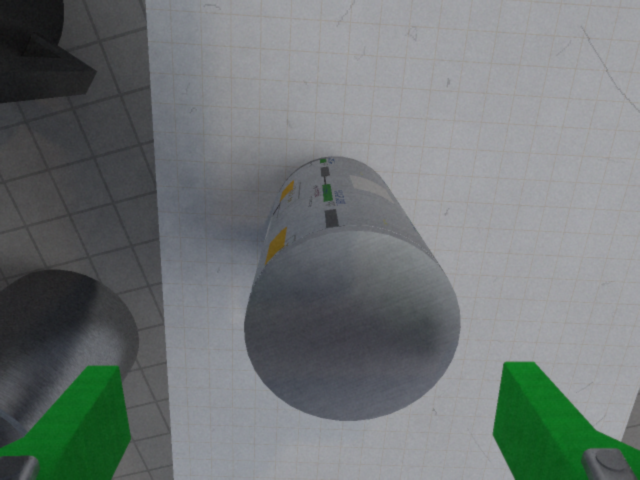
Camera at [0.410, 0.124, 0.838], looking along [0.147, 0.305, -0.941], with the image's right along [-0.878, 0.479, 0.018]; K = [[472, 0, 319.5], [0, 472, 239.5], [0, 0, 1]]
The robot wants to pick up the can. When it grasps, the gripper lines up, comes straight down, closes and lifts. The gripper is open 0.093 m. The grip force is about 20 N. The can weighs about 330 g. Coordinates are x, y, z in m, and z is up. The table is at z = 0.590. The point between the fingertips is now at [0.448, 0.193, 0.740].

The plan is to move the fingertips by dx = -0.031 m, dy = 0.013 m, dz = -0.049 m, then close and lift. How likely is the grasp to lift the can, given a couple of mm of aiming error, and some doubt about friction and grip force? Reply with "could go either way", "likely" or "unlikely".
unlikely

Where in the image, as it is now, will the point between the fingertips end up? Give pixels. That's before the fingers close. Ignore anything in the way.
[409, 299]

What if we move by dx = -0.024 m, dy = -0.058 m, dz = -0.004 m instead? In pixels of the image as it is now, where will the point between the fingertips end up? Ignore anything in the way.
[278, 146]

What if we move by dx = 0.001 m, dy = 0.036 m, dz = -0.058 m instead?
[355, 370]
